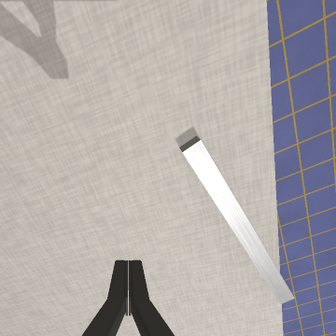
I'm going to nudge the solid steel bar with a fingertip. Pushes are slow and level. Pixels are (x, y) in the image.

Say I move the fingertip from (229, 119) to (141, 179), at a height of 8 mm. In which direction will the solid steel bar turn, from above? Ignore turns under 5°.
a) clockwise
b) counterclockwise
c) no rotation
b
